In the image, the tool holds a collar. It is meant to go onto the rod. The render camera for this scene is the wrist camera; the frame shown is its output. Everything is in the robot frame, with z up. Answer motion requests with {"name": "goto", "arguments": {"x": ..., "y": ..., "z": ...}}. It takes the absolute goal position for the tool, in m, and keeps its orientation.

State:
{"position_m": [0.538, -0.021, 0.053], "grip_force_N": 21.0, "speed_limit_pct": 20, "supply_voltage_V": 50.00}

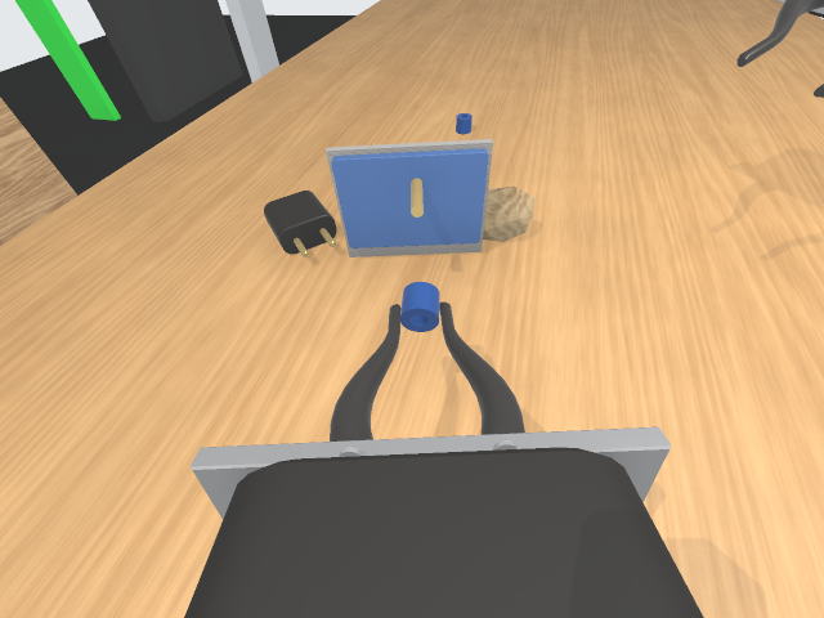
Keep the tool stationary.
{"name": "goto", "arguments": {"x": 0.538, "y": -0.021, "z": 0.053}}
